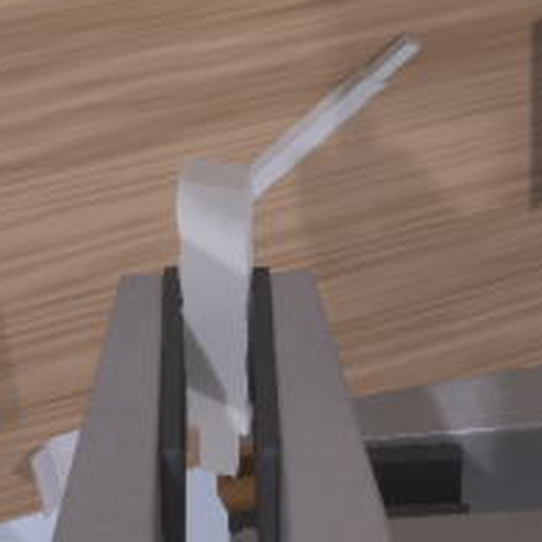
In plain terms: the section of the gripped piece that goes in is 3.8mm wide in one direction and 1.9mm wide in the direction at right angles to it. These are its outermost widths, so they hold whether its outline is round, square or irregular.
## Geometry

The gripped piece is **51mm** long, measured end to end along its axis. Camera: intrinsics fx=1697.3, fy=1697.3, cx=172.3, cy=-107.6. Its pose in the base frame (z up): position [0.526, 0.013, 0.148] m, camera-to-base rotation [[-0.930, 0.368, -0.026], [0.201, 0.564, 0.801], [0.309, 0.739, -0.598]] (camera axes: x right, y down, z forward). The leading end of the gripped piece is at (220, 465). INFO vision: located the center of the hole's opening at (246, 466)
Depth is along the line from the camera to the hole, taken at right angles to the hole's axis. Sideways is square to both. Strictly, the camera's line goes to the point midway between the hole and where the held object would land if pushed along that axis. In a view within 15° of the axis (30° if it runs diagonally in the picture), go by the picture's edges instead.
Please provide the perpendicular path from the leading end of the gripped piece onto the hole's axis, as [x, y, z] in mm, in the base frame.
[-2.6, -0.1, 0.6]
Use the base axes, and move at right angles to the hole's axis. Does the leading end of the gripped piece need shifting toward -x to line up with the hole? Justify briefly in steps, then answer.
Move to the right ≈ 2.5 mm, along [-0.99, 0.02, -0.12]
Move away from the viewer ≈ -1.0 mm, along [0.13, 0.18, -0.98]
x: 2.5 × -0.99 + -1.0 × 0.13 = -2.6 mm
Final answer: Yes
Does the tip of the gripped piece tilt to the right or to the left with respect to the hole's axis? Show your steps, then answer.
Tip at (220, 465)
50 mm back along its center line: (214, 180)
If it were straight, that would be at (81, 194)
The difference has a component of 124.8 px to the right
At about 11.95 px/mm, that's 124.8 / 11.95 = 10.4 mm
Its rear end leans asin(10.4 / 50) = 12° that way, so its tip points to the left
Final answer: Left
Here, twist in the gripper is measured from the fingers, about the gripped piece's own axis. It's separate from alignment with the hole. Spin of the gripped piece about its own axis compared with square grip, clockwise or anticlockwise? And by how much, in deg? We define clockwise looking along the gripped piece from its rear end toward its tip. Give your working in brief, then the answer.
Across its tip, its midline runs from (202, 462) to (237, 469)
Square in the fingers, that would run from (202, 466) to (238, 465)
So it's rolled about 11° clockwise
Final answer: Clockwise, 11°
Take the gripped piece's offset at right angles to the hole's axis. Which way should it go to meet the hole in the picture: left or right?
Right
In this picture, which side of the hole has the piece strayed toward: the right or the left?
It has strayed toward the left.
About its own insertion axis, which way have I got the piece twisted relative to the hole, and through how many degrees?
Clockwise, through 11 degrees.
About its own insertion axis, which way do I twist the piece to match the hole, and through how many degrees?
Counterclockwise, through 11 degrees.
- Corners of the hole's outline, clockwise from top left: (226, 457), (266, 452), (267, 474), (226, 479)
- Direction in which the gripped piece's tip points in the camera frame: [0.03, 0.71, 0.70]
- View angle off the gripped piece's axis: 27°
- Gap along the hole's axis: 0.9 mm
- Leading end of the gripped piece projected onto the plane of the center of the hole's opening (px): (222, 469)
